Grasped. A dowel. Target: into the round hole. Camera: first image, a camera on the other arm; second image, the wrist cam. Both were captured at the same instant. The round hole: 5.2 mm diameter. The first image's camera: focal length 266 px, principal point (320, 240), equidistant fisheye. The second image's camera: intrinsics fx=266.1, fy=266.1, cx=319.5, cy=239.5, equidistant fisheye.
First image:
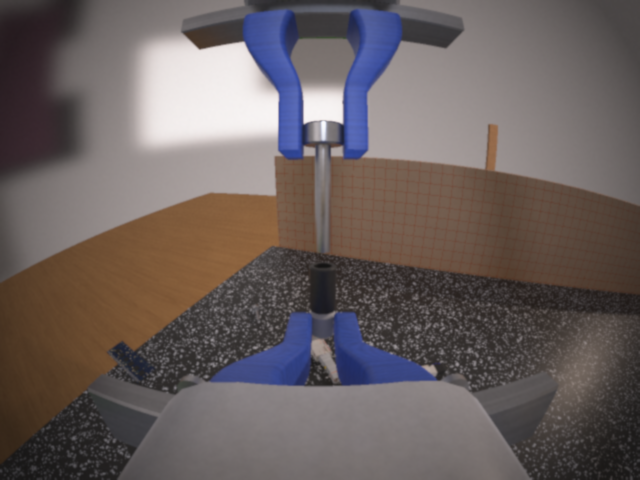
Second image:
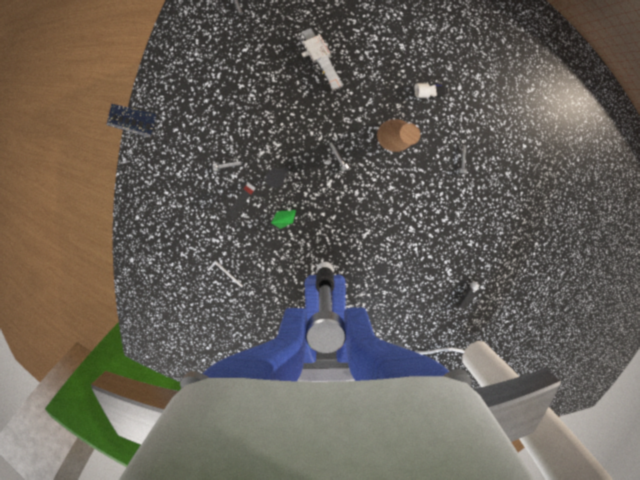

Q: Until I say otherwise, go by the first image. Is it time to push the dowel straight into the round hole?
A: Yes. It's lined up and straight, so guide it straight in.
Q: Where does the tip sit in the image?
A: (322, 250)
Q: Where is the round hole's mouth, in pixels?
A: (322, 265)
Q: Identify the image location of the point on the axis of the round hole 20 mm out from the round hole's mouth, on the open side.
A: (322, 195)
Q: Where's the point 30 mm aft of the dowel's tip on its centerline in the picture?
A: (323, 143)
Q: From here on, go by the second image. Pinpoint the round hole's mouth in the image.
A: (325, 285)
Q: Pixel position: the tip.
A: (325, 290)
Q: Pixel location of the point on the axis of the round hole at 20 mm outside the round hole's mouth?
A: (325, 306)
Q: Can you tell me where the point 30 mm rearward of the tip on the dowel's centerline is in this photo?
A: (325, 328)
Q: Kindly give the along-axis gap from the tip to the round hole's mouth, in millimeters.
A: 4 mm
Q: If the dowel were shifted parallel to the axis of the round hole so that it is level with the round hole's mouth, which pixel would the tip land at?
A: (325, 286)
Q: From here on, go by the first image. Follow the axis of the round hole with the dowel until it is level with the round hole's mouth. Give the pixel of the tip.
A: (322, 265)
